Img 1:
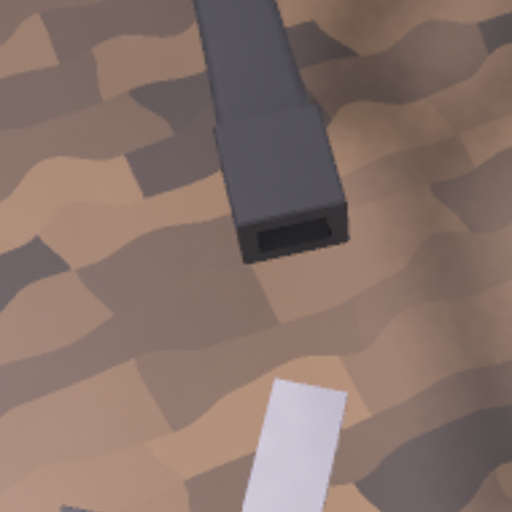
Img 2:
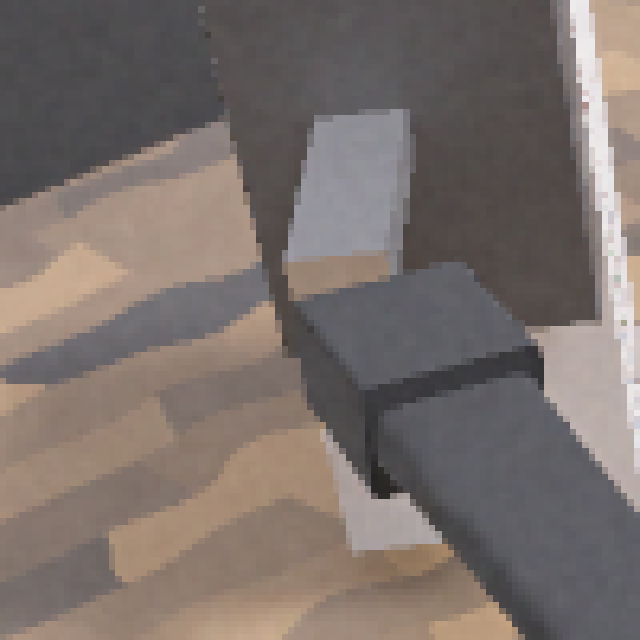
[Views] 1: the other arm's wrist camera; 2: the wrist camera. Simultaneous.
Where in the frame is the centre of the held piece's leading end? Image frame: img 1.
x=294, y=234
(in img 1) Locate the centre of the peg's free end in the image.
x=310, y=394
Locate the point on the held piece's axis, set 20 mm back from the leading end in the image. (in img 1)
x=260, y=104
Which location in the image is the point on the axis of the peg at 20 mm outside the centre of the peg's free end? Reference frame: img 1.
x=344, y=250
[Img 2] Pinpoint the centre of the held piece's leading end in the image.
x=383, y=331
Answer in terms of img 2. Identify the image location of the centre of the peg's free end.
x=340, y=278
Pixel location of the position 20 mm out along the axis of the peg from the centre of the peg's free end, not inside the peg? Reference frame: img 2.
x=316, y=412
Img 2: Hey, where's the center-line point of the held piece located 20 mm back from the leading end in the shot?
x=487, y=458
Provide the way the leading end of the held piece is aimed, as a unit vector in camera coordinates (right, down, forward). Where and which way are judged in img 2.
[-0.50, -0.45, 0.74]
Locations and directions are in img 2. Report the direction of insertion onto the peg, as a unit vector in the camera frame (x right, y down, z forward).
[-0.10, -0.54, 0.84]
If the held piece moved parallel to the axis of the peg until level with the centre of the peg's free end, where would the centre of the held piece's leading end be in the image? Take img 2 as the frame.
x=398, y=217
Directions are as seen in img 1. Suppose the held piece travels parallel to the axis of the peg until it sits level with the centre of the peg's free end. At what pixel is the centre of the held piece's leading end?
x=261, y=363
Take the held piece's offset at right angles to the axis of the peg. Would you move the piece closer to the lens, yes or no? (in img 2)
No
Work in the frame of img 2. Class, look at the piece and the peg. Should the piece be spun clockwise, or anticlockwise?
anticlockwise
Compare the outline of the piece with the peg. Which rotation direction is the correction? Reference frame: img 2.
Counterclockwise
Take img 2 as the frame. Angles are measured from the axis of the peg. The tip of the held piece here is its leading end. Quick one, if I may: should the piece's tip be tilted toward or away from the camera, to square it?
Toward
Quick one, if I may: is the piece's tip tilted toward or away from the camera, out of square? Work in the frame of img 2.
Away
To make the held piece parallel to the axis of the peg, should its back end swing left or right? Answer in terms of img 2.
left
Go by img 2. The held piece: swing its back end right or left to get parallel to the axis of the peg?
left
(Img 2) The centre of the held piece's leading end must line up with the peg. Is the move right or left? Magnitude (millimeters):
4 mm left
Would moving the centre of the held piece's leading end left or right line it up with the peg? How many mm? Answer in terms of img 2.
4 mm left
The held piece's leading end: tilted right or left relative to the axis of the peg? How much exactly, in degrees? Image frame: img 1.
24° right
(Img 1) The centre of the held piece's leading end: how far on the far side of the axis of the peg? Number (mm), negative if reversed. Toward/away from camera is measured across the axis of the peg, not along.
-4
